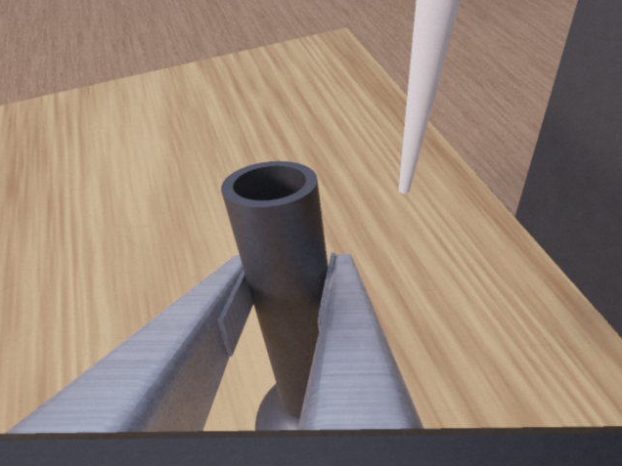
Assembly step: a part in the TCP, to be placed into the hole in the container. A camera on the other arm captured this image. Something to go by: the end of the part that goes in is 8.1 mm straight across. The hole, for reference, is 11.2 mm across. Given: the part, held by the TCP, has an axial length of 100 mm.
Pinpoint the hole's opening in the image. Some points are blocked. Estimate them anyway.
(269, 182)
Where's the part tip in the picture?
(404, 190)
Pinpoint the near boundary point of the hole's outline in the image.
(267, 200)
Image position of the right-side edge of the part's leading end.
(409, 190)
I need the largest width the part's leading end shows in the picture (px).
11
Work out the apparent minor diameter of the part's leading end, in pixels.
7
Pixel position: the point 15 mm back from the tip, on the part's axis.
(422, 90)
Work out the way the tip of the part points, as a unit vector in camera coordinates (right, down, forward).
[-0.12, 0.64, 0.76]
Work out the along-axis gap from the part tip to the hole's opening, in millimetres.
1.1
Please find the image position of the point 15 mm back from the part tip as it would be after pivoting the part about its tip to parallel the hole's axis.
(406, 82)
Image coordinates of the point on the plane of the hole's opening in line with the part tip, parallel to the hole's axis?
(404, 196)
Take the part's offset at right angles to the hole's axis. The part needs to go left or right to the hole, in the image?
Left
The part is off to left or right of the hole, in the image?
Right
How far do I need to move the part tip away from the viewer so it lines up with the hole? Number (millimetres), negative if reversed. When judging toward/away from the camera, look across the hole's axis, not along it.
7.4
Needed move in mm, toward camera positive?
-7.4 mm
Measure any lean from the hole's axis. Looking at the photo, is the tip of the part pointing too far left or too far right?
It's pointing too far left.
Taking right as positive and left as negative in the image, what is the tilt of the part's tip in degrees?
-6°
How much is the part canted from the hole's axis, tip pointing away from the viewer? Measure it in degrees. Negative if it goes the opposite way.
10
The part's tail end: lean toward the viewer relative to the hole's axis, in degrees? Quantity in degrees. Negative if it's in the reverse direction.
10
